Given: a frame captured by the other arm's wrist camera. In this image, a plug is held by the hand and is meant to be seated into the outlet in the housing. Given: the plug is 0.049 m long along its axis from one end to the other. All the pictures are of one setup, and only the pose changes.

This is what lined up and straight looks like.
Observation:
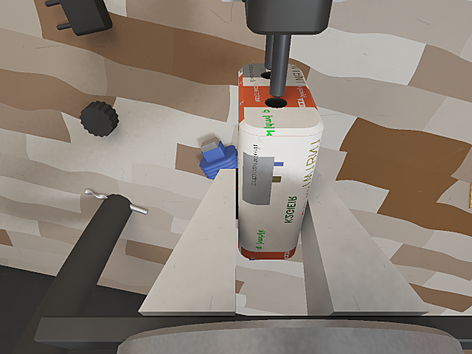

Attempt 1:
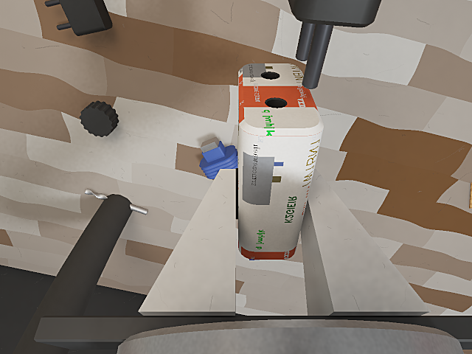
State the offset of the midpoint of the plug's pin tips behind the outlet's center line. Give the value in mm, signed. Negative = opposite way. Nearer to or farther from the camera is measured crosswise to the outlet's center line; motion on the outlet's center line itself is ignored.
2.1
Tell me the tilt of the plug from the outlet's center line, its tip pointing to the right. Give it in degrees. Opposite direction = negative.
-4
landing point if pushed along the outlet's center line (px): x=302, y=87

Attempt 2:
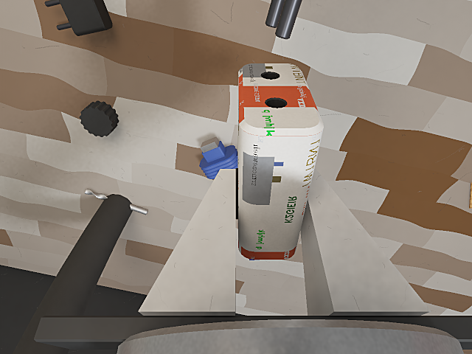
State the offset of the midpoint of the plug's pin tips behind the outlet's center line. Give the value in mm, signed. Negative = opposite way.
10.9
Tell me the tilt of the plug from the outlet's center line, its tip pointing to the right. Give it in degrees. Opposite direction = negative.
-13
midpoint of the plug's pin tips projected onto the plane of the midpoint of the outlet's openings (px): x=272, y=73
